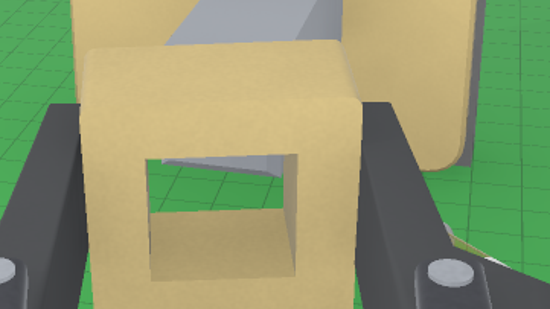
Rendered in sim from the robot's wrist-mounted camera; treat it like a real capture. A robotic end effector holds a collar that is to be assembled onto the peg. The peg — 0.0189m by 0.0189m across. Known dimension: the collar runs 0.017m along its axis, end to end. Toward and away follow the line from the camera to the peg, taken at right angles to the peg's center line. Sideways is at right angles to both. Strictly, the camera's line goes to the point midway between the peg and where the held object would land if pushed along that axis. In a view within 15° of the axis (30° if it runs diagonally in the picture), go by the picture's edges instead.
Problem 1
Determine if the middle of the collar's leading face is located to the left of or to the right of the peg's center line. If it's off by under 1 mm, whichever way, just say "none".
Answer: right

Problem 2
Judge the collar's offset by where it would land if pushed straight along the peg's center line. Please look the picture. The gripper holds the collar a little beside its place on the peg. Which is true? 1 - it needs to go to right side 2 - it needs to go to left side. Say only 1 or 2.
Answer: 2

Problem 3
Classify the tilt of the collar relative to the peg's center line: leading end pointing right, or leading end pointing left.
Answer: left

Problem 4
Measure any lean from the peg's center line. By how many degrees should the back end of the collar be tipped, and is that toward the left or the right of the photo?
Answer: 18°, toward the left.

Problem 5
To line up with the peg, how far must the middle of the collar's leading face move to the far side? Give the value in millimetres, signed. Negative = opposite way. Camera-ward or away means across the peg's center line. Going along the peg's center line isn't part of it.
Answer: -0.6

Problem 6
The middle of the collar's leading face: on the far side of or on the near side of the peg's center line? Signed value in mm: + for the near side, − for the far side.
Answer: -0.6

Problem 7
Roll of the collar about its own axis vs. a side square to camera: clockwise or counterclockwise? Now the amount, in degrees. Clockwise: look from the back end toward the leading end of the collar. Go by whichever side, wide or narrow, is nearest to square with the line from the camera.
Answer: 4° clockwise
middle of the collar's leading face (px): (215, 153)
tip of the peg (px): (216, 120)
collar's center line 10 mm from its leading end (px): (219, 191)
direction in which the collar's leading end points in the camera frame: [0.00, -0.48, 0.88]
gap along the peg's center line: 7.8 mm
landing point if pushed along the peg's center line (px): (228, 131)
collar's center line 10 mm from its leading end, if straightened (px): (197, 185)
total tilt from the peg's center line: 18°
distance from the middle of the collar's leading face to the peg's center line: 2.4 mm
